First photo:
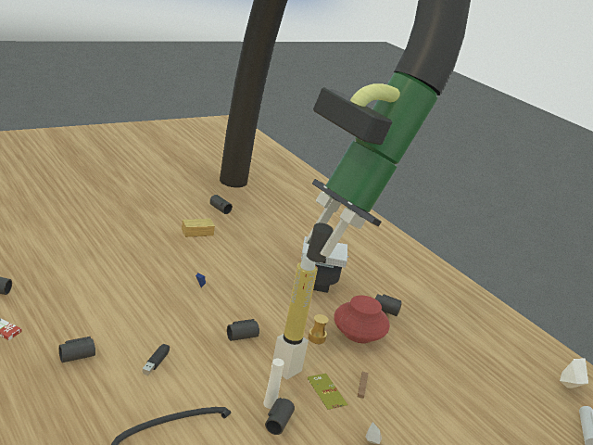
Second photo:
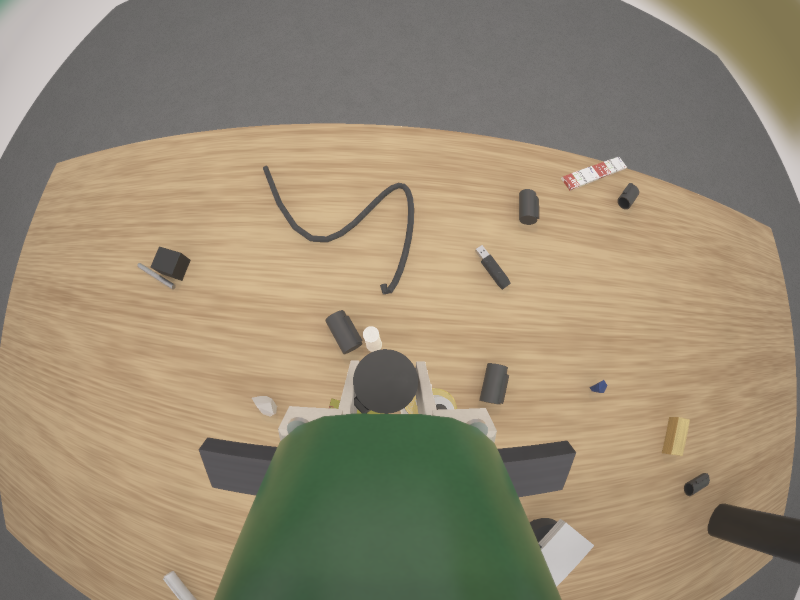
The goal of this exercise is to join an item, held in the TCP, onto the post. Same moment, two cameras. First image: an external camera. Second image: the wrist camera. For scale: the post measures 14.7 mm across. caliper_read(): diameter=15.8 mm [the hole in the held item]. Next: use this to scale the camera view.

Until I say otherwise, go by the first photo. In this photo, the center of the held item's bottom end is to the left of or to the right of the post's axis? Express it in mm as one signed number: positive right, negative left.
6.2
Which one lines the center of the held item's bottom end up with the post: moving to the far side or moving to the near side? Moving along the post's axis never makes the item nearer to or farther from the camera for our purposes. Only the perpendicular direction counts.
Far side
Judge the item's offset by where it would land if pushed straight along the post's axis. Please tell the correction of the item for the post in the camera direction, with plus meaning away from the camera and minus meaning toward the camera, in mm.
+23.7 mm
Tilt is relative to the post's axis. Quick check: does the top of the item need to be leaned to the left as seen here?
Yes.
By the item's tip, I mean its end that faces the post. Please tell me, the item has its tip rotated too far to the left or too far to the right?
Too far to the left.
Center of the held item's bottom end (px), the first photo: (315, 257)
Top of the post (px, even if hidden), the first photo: (311, 248)
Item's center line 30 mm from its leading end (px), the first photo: (322, 231)
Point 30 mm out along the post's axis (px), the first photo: (316, 222)
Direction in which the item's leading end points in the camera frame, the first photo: [-0.20, 0.85, 0.49]
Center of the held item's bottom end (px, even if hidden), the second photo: (390, 382)
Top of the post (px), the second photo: (442, 413)
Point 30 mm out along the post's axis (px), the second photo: (457, 420)
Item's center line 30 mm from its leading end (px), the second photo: (386, 381)
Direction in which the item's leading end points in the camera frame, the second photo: [0.02, 0.25, 0.97]
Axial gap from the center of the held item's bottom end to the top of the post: 5.4 mm
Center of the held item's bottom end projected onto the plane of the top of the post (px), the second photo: (390, 382)
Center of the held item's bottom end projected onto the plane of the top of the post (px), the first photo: (314, 261)
